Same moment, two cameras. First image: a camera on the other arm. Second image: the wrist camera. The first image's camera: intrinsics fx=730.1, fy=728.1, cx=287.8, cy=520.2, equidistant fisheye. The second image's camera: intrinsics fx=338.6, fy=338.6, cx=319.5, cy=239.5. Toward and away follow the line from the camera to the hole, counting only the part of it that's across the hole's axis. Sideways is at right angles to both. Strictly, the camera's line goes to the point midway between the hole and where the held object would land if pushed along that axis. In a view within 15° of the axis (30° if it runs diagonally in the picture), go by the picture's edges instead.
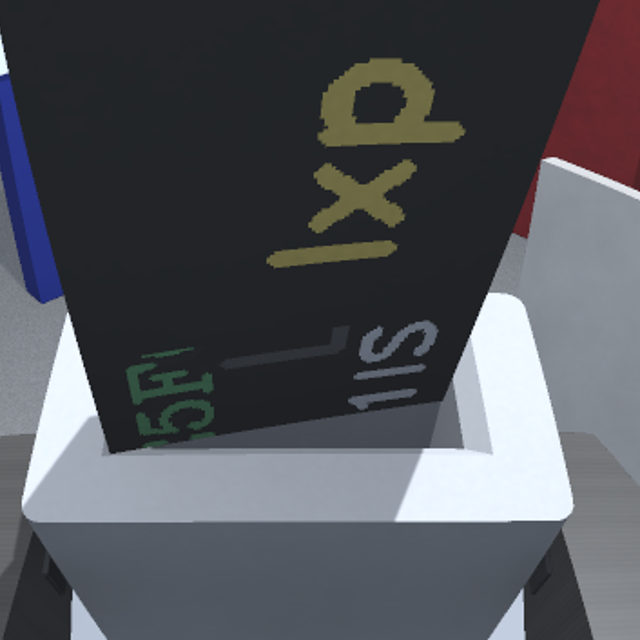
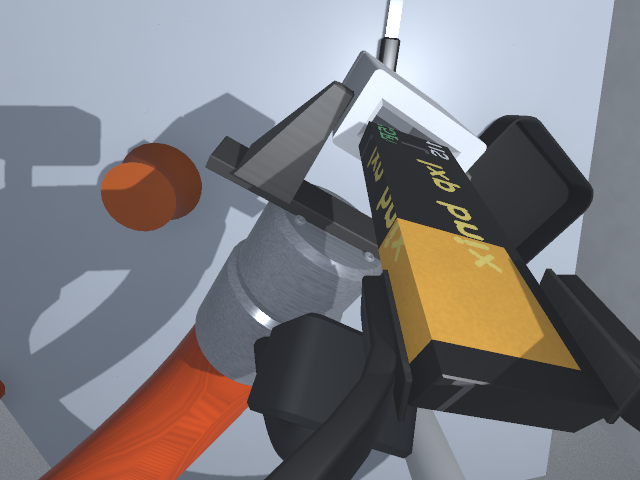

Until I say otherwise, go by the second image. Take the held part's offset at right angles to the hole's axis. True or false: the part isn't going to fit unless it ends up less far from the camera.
False
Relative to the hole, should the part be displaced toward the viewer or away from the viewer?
Away from the viewer
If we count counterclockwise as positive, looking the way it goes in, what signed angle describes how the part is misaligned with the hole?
13°
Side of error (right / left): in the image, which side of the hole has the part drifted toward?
Left
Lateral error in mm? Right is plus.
-2.1 mm
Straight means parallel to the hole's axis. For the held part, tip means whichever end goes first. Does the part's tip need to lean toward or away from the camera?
It needs to lean away from the camera.
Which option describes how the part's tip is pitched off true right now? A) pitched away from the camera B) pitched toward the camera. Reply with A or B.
B
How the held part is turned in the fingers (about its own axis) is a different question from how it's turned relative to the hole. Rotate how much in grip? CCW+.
+20°
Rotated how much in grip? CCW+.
-20°
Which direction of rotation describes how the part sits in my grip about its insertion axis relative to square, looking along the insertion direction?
Clockwise
